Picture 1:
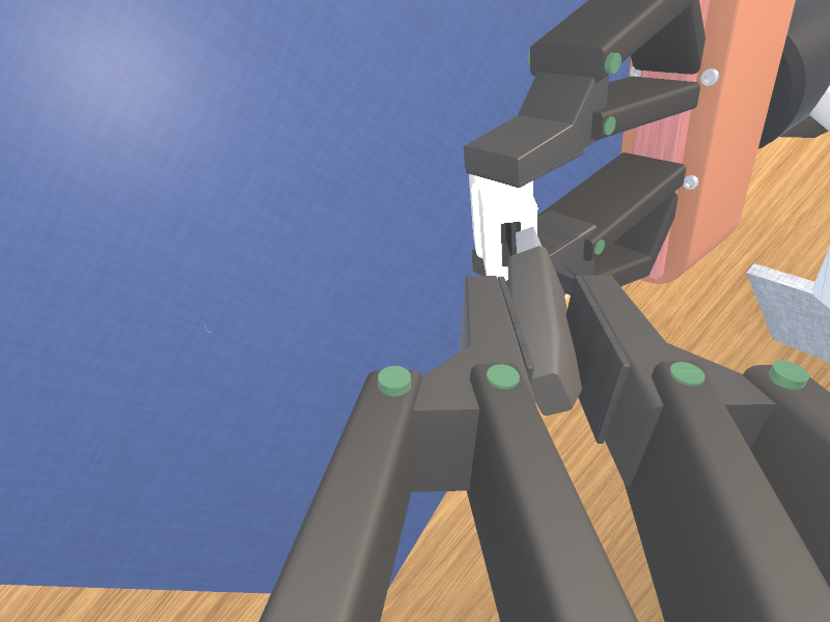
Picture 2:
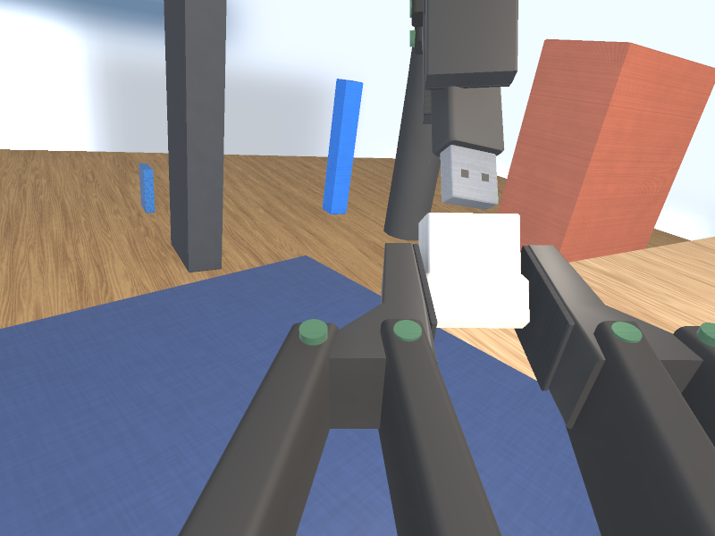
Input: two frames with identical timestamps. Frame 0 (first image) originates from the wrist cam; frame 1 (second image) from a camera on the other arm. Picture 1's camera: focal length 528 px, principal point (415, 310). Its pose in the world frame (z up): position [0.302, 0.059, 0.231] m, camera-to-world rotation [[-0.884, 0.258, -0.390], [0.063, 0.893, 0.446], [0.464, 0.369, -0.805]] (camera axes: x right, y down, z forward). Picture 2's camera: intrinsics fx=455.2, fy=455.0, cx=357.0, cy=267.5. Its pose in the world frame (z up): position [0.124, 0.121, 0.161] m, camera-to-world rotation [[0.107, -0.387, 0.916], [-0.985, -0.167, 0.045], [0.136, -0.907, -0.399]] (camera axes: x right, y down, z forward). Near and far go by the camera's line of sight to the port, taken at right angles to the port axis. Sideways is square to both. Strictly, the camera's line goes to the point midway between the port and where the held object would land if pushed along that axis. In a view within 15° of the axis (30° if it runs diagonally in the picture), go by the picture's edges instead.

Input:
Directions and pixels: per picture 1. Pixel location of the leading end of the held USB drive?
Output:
(533, 249)
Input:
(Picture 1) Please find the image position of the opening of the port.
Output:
(511, 244)
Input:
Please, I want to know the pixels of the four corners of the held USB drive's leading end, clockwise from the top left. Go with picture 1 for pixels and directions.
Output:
(515, 232), (533, 225), (550, 266), (532, 272)
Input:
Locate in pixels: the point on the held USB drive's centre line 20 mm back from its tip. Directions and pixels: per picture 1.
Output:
(538, 296)
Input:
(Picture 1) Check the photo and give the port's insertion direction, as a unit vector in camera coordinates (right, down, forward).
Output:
[0.00, -0.59, 0.81]
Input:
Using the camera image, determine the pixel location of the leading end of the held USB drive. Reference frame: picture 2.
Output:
(470, 203)
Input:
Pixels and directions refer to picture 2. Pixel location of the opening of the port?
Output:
(466, 219)
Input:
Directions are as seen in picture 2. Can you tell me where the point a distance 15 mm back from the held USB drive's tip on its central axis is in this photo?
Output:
(467, 140)
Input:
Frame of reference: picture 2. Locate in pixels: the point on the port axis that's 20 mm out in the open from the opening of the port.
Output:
(465, 134)
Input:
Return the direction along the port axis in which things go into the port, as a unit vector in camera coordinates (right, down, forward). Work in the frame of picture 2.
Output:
[-0.01, 1.00, -0.09]
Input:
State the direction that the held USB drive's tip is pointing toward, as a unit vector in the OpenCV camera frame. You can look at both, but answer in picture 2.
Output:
[-0.01, 0.98, -0.21]
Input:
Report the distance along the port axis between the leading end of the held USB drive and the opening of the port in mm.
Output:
2.5 mm
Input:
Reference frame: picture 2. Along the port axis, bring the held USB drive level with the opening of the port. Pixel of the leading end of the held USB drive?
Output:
(470, 214)
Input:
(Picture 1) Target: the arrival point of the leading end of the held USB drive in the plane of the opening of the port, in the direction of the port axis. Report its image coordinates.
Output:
(531, 244)
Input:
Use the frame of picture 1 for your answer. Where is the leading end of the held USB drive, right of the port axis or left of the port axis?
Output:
right
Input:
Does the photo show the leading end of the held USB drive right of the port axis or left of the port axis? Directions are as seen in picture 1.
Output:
right
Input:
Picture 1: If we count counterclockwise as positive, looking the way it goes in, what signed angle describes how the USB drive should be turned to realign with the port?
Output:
-20°
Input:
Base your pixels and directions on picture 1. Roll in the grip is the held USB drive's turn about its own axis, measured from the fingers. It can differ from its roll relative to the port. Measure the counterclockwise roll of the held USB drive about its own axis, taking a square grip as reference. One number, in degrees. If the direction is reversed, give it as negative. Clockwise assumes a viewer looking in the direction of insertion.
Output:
28
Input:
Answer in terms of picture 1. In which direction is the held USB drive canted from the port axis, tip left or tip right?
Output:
right
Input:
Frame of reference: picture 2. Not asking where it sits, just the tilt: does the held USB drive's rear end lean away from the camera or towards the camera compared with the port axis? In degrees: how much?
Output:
7° away
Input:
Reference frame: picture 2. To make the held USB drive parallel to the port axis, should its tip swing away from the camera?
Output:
yes
